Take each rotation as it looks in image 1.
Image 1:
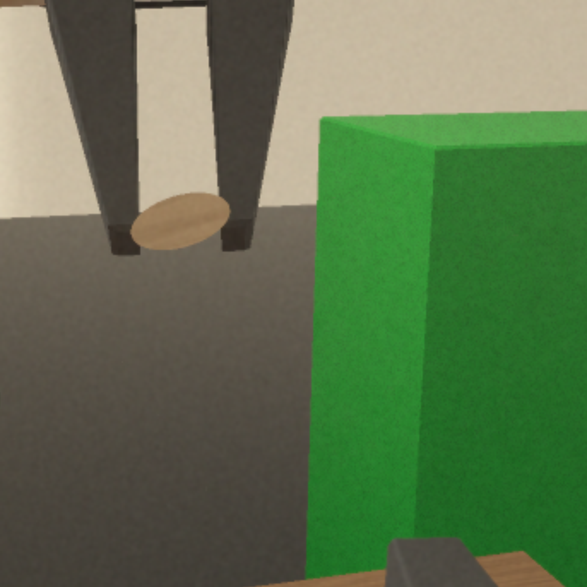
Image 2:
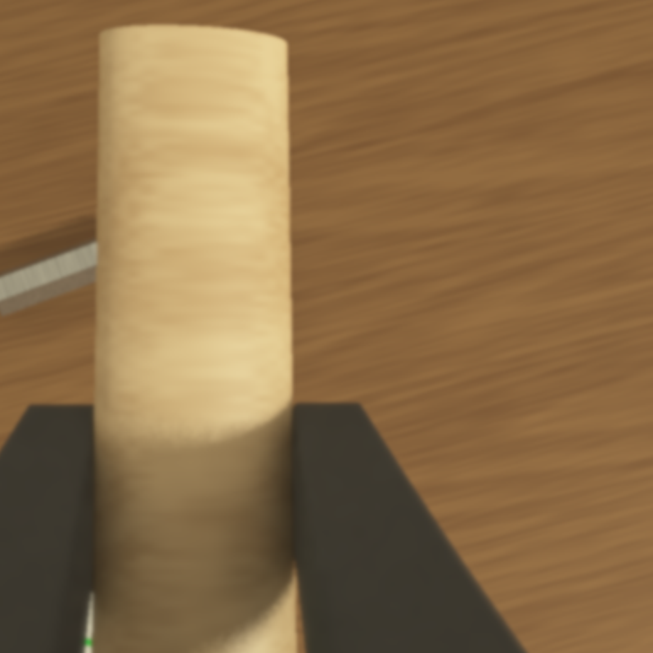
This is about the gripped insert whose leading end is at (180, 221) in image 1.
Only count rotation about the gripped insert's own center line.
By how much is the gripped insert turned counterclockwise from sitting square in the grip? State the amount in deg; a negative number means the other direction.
+14

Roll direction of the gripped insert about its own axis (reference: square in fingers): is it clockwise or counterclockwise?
counterclockwise
